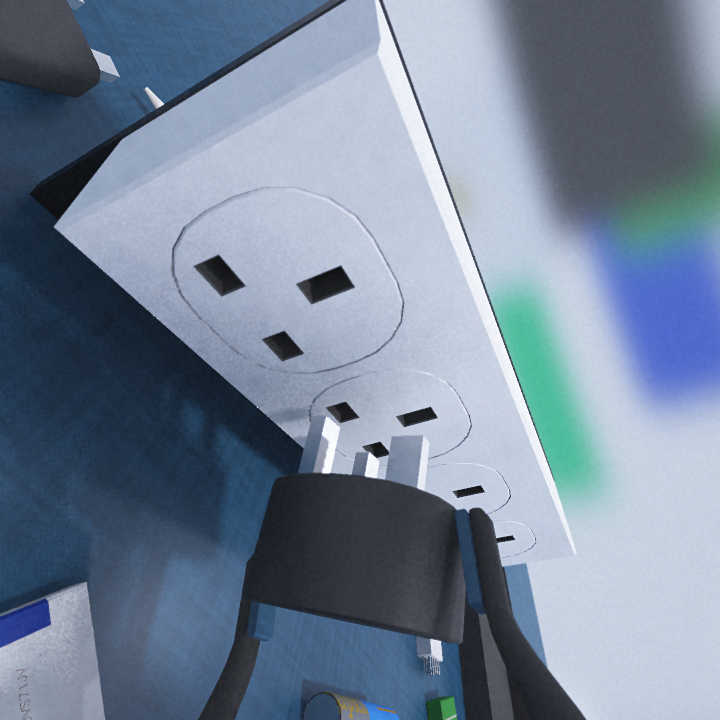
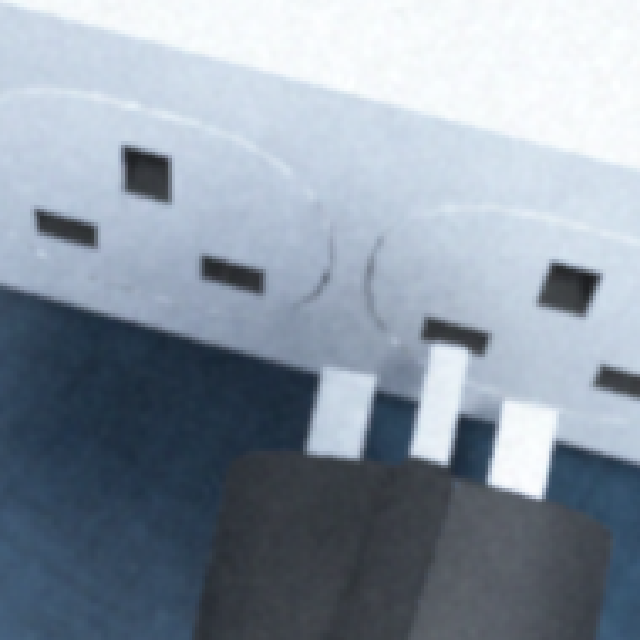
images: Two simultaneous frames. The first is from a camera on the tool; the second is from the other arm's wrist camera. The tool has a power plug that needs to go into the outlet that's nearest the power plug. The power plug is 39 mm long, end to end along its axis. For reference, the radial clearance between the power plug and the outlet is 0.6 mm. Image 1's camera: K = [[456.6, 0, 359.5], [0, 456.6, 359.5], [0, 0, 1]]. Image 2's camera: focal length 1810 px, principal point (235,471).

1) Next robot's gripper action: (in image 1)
Swing the power plug's tail end 11.7° right and 10.2° towards the camera, pivoting on its leading end. Shift the power plug 2.6 mm right and 10.9 mm away from the camera. Then push it straight in.
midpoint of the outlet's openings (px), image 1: (391,424)
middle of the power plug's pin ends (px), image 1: (382,438)
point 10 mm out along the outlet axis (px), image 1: (393,456)
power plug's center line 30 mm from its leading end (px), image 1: (360,571)
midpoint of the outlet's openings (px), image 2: (556,322)
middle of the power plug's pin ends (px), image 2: (444,369)
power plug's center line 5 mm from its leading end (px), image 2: (436,410)
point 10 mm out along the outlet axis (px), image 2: (537,393)
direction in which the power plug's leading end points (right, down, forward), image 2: [0.20, -0.96, 0.18]
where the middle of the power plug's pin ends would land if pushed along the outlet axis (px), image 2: (467,290)
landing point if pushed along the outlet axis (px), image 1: (380,401)
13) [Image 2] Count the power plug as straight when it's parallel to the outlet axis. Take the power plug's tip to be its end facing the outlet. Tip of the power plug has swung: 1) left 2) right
1
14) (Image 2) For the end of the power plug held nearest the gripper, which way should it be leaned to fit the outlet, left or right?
left
